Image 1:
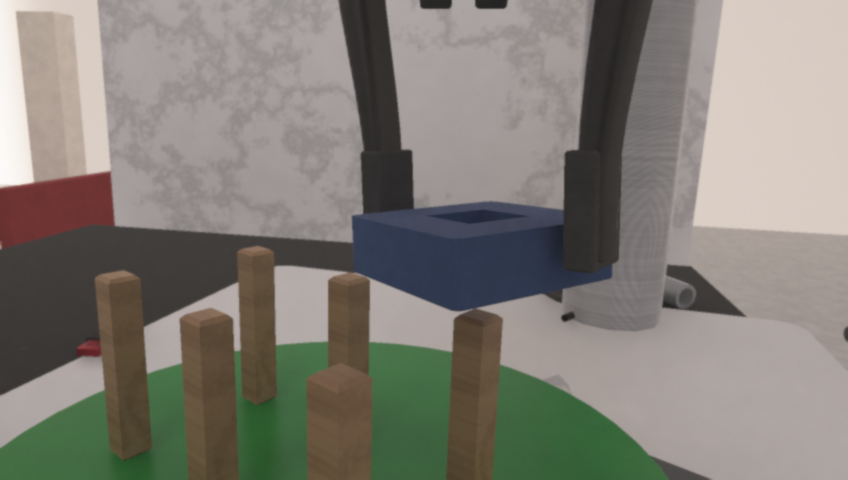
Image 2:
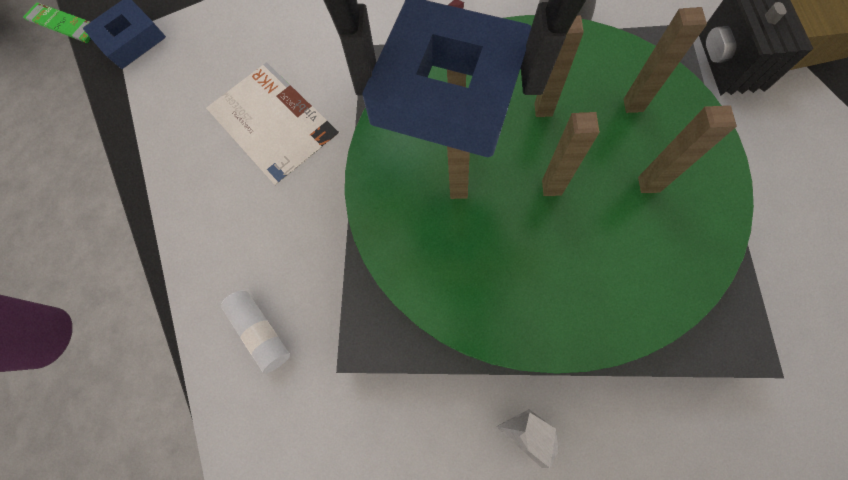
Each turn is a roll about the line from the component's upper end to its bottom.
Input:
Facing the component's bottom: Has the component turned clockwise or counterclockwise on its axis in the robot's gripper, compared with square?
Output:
Counterclockwise
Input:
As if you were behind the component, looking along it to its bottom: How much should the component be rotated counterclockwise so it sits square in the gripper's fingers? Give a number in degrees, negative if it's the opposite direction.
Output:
18
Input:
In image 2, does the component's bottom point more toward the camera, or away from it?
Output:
Away
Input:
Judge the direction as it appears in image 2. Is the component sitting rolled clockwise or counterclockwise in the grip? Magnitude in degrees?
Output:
18° clockwise
